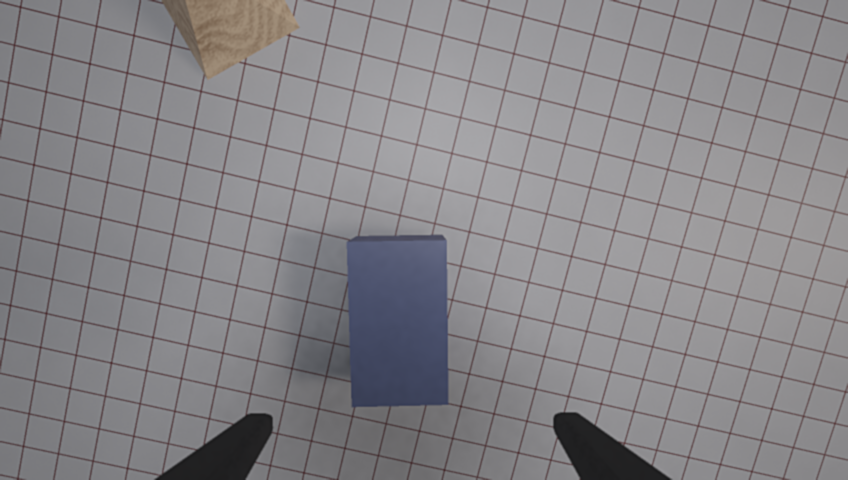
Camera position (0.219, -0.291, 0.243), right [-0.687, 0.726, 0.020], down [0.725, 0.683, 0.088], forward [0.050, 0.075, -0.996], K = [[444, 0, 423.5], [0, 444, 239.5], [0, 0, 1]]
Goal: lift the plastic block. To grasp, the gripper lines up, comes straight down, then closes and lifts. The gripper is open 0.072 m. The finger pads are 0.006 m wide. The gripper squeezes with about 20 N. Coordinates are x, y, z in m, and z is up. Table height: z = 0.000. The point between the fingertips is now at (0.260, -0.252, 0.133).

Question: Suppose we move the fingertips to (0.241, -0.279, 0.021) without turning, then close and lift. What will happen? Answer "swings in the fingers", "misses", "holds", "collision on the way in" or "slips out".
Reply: holds

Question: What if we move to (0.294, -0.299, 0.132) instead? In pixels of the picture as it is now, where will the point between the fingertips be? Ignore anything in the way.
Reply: (190, 391)

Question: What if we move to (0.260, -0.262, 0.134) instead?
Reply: (386, 399)
